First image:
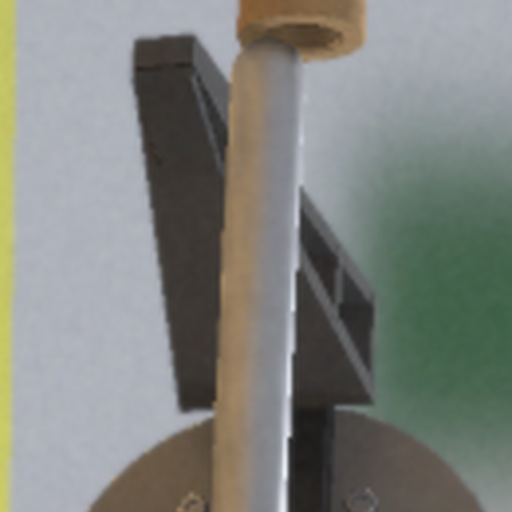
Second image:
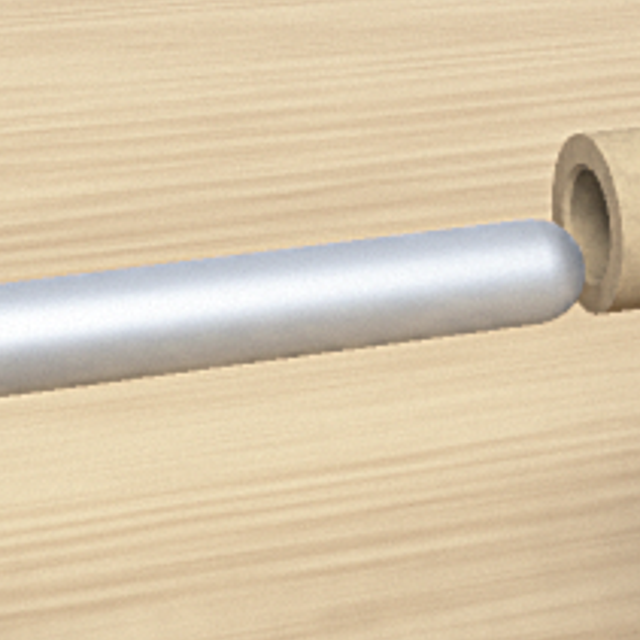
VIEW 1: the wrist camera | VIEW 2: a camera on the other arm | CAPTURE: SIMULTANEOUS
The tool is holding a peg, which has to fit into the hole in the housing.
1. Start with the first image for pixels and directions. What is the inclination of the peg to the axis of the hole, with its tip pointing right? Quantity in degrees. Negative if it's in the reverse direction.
+1

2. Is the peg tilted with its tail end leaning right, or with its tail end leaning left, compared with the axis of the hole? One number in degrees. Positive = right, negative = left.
-1

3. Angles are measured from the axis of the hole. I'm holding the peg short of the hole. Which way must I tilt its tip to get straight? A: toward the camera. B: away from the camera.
A

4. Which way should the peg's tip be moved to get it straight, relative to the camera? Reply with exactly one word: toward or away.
toward
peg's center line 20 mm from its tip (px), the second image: (240, 309)
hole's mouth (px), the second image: (586, 224)
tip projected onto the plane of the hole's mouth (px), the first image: (269, 38)
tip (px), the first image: (269, 40)
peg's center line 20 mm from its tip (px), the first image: (258, 288)
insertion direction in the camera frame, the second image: [0.92, -0.11, 0.37]
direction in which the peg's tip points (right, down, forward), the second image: [0.94, -0.12, 0.33]

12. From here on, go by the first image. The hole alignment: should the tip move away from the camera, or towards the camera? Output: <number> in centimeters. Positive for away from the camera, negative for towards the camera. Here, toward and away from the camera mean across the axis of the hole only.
0.0
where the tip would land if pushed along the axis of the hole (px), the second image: (584, 265)
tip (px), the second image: (581, 265)
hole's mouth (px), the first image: (301, 39)

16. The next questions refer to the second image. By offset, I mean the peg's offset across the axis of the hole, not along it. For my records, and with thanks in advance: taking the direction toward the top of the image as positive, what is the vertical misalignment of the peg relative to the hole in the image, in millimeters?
-2 mm

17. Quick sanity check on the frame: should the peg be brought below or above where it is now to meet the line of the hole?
Above
